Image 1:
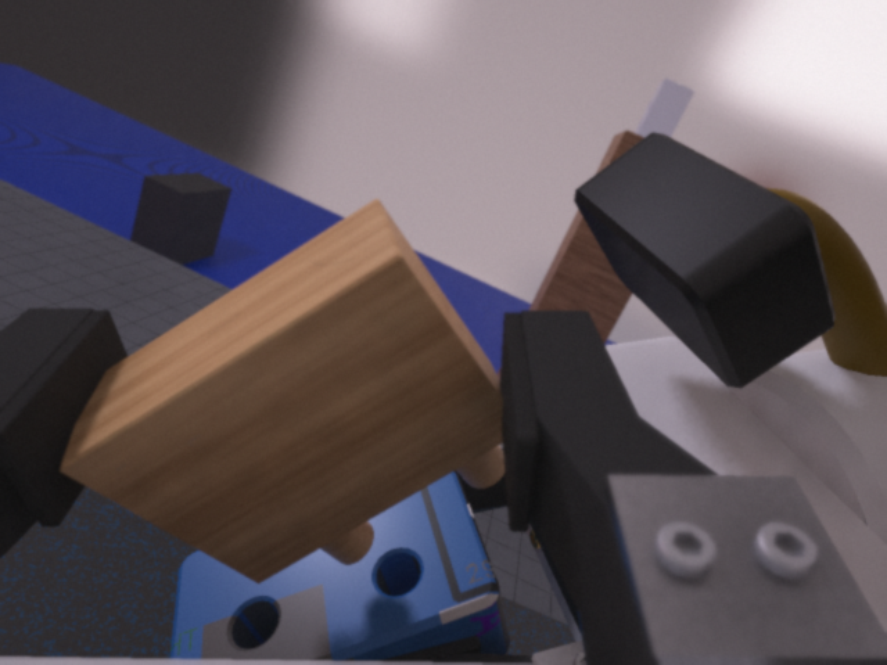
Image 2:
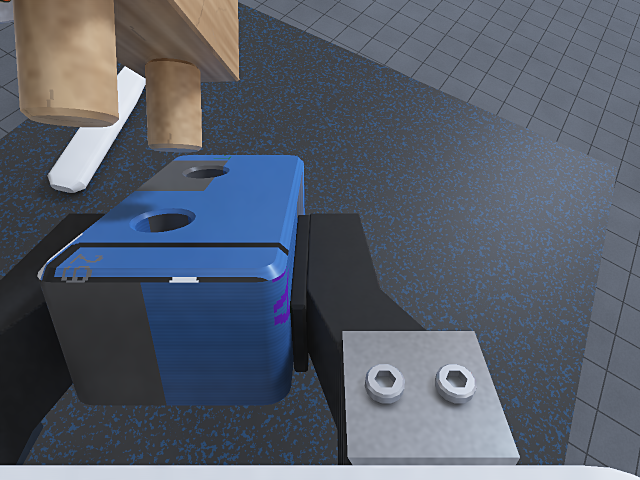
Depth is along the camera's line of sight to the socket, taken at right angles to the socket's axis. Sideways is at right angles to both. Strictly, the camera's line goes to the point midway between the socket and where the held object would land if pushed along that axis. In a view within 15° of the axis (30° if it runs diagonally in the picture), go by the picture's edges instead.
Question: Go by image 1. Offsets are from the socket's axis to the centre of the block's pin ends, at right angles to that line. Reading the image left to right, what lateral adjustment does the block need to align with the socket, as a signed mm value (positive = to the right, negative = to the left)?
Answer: -21.5 mm
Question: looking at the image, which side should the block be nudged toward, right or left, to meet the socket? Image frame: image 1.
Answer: left
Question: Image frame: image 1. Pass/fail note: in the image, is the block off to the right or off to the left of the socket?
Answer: Off to the right
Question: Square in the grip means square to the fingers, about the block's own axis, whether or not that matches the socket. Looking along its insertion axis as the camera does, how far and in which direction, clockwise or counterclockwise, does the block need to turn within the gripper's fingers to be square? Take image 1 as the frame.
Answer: It needs to turn 17.7° clockwise in the fingers.
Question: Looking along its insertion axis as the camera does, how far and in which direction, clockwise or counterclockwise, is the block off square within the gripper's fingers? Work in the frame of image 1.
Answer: It's 17.7° counterclockwise off square in the fingers.
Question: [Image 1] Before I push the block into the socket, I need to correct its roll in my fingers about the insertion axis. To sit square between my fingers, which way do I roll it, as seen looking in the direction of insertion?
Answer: Clockwise
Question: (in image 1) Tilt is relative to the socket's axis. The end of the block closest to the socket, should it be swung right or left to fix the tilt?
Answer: It should be swung left.
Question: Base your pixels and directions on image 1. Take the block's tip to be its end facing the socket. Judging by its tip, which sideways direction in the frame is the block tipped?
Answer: Right
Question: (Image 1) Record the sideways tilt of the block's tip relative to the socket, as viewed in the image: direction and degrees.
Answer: Right, 18.9°
